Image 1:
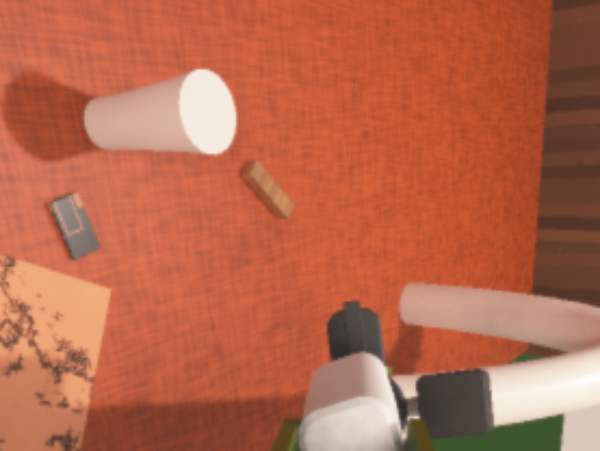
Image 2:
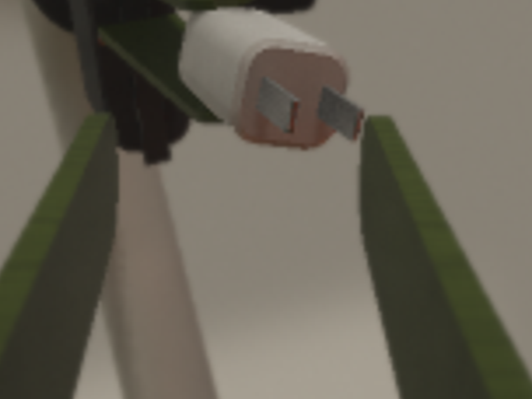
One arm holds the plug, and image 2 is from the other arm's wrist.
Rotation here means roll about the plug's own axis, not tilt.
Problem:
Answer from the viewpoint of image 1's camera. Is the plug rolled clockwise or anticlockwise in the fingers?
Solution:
anticlockwise
